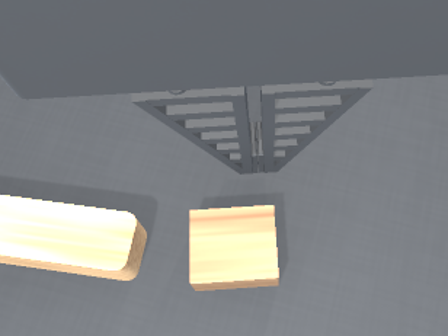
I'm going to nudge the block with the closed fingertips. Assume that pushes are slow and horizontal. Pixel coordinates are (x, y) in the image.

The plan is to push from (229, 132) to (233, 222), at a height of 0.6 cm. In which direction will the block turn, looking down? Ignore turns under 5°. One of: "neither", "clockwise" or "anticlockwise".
neither
